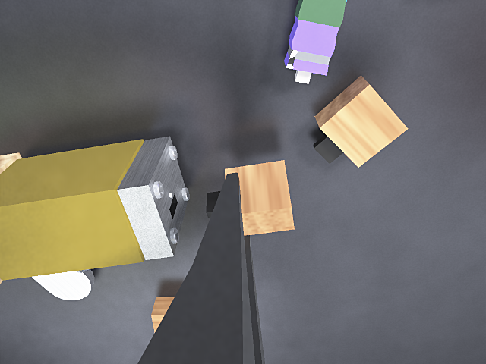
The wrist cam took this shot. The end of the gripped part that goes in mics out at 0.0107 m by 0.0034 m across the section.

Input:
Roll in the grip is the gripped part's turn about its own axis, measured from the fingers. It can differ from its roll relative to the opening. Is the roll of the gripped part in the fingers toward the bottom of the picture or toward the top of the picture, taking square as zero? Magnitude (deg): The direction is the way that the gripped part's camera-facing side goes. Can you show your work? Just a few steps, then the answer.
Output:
Across its leading end, its midline runs from (207, 214) to (207, 196)
Square in the fingers, that would run from (206, 212) to (208, 198)
So it's rolled about 14° toward the bottom of the picture
=> Down, 14°
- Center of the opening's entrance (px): (173, 206)
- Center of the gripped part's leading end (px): (207, 205)
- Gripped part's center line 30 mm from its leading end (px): (281, 194)
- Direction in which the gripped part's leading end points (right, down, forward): [-0.99, 0.14, 0.10]
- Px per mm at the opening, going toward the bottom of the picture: 2.5
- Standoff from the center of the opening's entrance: 13.6 mm
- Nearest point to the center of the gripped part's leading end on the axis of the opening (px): (206, 201)
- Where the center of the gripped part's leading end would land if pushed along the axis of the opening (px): (174, 209)
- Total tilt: 0°
